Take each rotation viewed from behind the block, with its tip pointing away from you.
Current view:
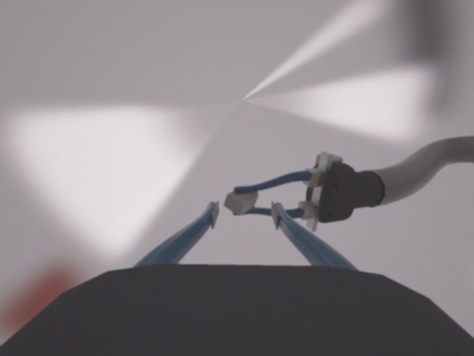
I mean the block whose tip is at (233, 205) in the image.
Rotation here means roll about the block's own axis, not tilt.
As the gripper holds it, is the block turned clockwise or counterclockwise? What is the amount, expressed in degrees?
14° counterclockwise
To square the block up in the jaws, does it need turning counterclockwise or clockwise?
clockwise
